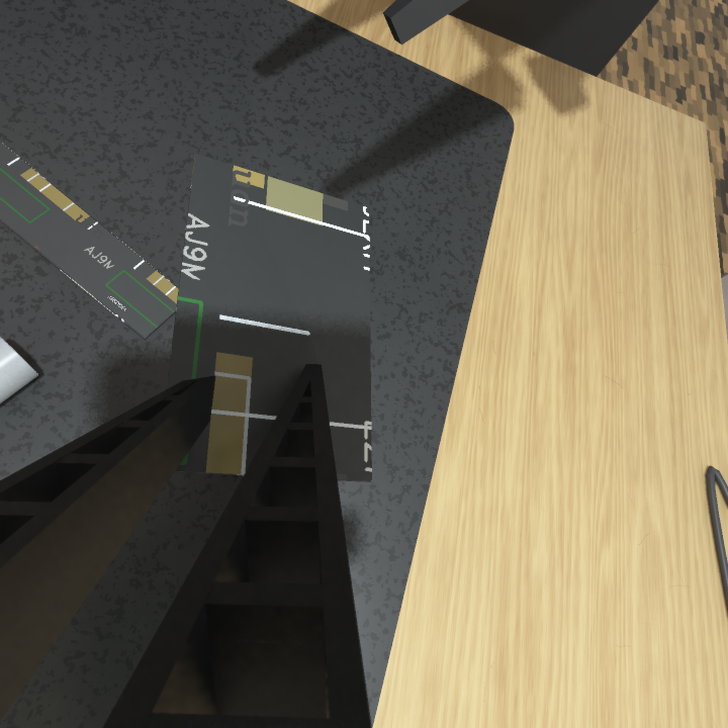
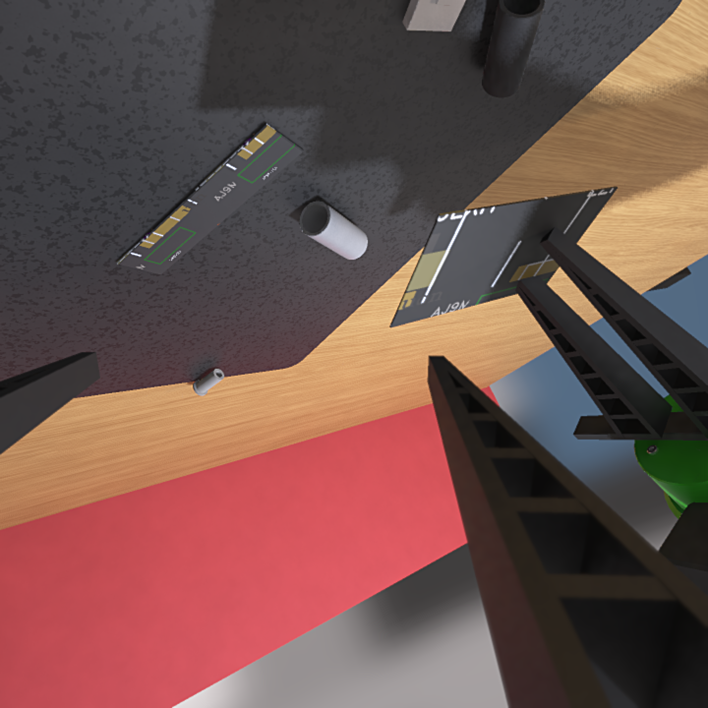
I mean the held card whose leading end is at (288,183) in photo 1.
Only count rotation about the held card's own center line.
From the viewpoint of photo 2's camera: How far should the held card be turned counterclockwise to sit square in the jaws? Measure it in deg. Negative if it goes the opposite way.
-30
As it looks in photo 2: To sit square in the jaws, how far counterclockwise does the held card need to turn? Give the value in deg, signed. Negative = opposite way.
-30
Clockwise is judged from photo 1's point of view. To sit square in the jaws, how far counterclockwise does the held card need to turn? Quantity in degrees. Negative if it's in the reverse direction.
30
